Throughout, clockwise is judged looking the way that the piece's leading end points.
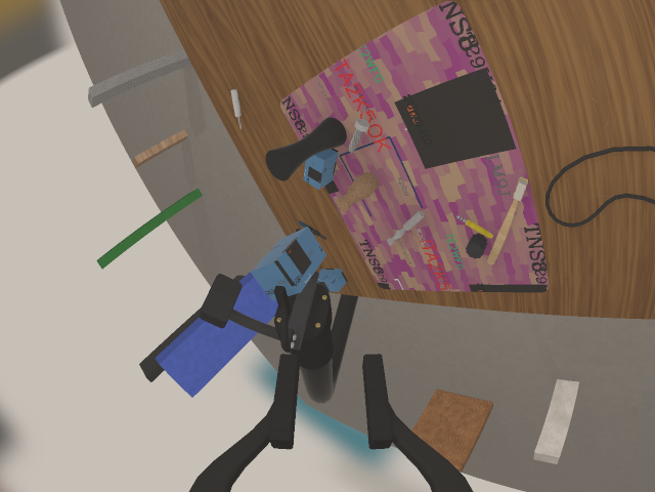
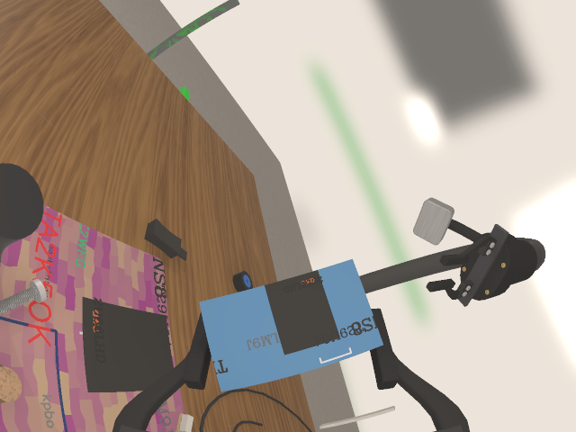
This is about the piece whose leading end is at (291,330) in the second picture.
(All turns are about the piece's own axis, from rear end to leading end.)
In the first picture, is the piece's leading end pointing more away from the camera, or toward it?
toward

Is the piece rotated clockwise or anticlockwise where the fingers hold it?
anticlockwise
